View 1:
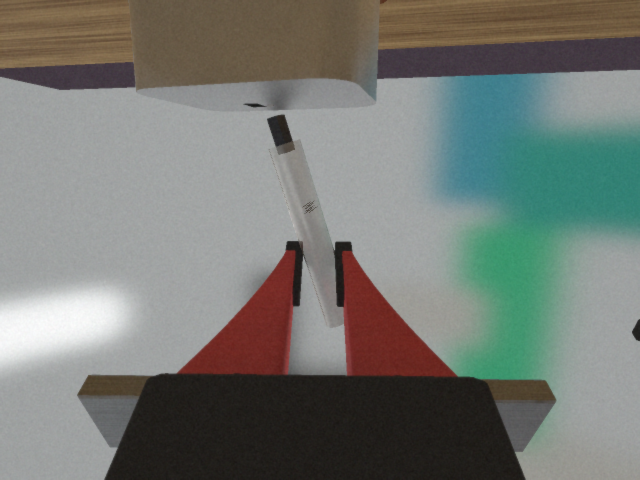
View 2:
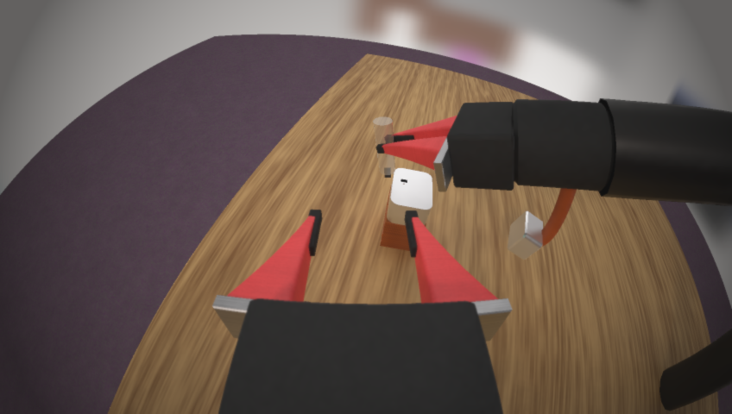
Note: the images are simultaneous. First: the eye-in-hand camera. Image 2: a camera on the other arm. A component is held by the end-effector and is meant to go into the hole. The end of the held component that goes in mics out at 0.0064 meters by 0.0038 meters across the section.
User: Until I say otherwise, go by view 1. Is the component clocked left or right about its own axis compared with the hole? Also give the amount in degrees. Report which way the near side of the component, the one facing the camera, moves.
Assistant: 5.4 degrees left
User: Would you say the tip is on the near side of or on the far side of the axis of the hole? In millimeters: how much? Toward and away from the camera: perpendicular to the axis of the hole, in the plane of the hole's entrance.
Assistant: 16.4 mm to the far side
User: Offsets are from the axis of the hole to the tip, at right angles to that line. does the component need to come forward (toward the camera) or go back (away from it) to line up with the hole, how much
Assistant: forward, 16.4 mm
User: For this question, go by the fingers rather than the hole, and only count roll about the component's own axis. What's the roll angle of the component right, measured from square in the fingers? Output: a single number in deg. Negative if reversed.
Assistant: -21.9
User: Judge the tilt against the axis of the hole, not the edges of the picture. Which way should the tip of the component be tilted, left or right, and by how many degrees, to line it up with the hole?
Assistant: Right, 17.8 degrees
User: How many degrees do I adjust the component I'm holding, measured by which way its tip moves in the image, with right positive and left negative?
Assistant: 17.8°
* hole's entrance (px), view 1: [254, 105]
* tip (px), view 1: [275, 116]
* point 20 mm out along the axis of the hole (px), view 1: [256, 172]
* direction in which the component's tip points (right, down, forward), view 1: [-0.29, -0.92, -0.26]
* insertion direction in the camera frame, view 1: [0.01, -0.98, -0.20]
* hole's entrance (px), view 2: [404, 180]
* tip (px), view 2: [387, 176]
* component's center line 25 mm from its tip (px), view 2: [386, 161]
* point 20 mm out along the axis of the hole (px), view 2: [407, 166]
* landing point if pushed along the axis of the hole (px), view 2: [387, 177]
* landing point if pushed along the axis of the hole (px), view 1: [275, 112]
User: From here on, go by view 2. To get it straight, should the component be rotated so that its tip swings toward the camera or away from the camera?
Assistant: Toward the camera
